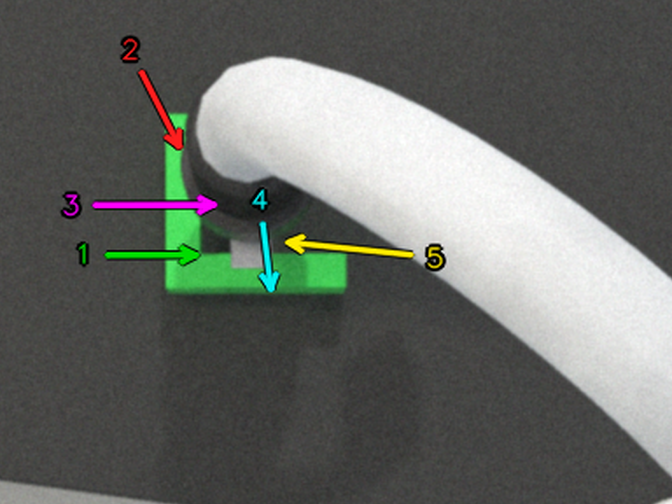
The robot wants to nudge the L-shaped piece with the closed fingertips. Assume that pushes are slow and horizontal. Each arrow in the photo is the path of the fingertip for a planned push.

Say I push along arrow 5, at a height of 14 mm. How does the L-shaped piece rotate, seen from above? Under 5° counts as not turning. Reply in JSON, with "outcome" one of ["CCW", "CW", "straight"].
{"outcome": "straight"}
